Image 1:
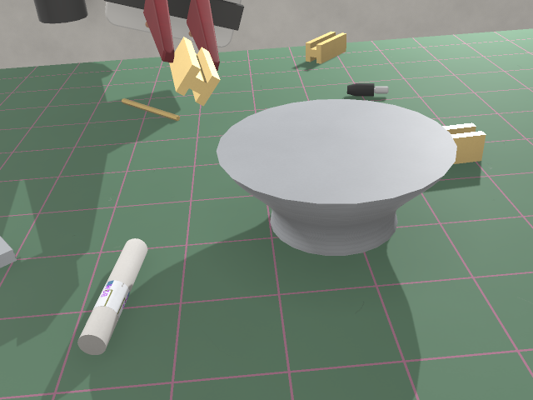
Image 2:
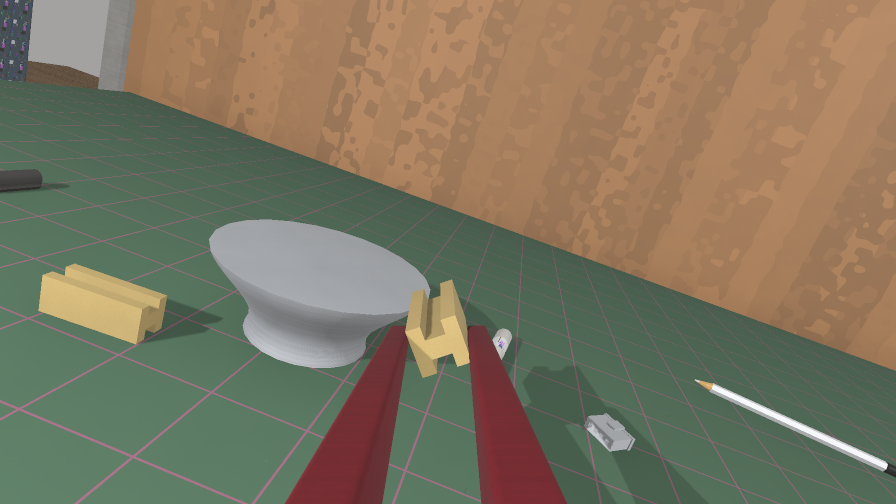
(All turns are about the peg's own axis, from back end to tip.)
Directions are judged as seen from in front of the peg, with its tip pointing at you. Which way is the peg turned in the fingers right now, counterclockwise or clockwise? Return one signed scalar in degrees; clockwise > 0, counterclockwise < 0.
19

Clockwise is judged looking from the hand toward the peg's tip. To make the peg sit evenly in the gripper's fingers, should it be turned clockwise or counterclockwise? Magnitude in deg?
19° clockwise

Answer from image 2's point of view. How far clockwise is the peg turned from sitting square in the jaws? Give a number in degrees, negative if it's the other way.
-19
